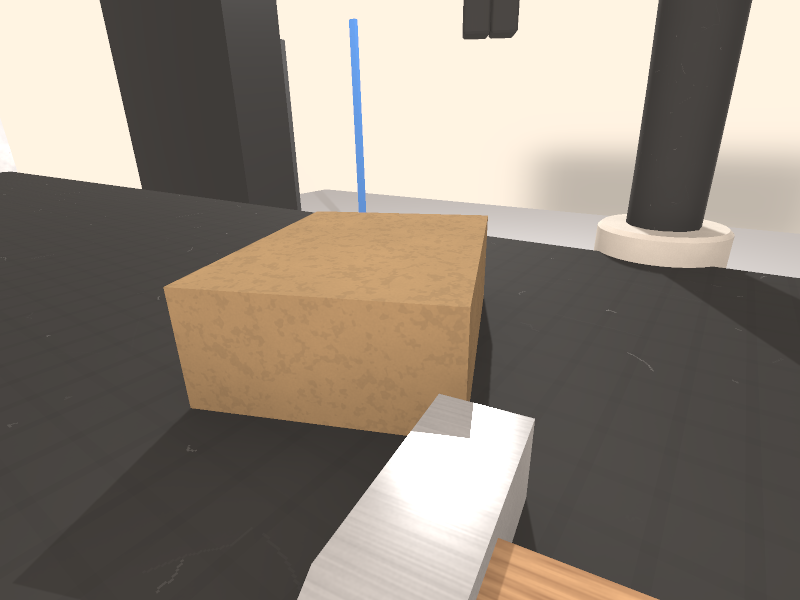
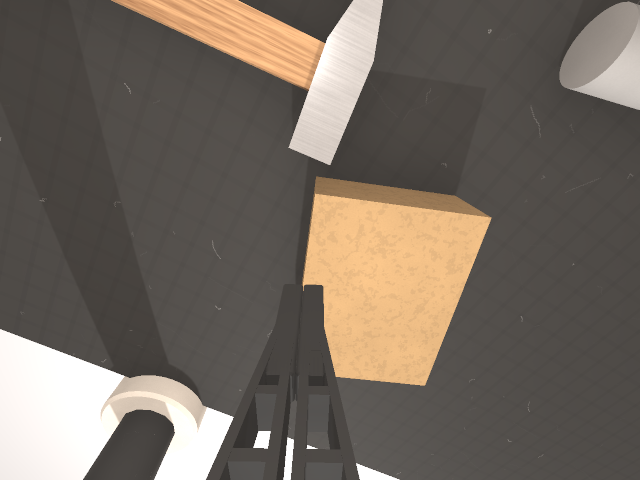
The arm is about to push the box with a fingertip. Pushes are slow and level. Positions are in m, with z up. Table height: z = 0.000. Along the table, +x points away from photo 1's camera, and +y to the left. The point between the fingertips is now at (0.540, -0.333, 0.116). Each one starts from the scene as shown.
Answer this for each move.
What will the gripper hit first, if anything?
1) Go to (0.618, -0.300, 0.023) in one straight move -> The box
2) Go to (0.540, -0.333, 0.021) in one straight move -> The box
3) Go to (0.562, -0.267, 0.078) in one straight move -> Nothing
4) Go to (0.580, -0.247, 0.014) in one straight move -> The box
